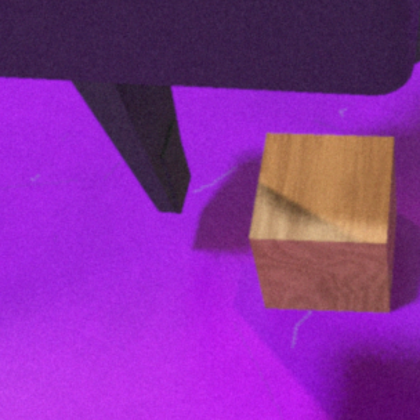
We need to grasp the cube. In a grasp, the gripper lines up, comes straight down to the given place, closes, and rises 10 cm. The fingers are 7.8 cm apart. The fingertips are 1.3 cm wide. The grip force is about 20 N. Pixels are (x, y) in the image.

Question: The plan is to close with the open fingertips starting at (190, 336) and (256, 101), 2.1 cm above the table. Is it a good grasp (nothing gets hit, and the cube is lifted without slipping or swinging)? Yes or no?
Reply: No
